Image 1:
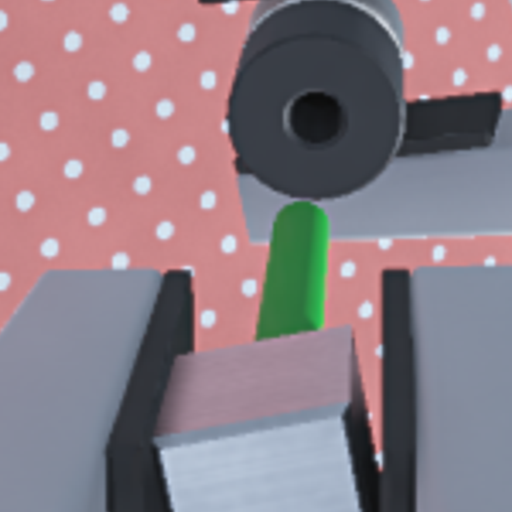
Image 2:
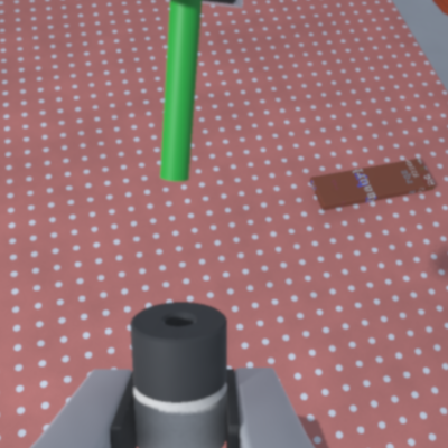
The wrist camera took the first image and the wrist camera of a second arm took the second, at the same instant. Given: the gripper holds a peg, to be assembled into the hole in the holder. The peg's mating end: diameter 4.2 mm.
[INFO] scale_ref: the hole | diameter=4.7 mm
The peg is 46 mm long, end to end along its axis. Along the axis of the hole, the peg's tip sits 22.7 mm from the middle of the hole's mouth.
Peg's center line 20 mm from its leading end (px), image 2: (184, 32)
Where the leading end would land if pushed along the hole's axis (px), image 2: (177, 319)
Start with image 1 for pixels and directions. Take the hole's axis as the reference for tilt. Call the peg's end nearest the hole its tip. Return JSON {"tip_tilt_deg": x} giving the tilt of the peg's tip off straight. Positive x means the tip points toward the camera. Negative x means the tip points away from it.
{"tip_tilt_deg": -5}
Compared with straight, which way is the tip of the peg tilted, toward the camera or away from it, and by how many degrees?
Away from the camera, 5°
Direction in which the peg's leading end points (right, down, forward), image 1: [-0.08, -0.19, 0.98]
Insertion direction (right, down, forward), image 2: [-0.02, 0.94, 0.35]
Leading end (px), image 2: (174, 178)
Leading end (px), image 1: (301, 228)
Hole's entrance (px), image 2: (179, 319)
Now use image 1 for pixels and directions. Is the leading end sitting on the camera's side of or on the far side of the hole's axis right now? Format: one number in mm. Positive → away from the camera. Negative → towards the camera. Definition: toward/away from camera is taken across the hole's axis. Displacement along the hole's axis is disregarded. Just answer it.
0.2
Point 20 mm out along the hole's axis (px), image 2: (176, 196)
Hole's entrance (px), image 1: (315, 119)
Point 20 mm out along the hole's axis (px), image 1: (303, 210)
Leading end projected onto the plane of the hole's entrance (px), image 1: (315, 122)
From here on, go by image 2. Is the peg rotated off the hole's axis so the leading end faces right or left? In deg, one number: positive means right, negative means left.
-5
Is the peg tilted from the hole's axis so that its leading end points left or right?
Left
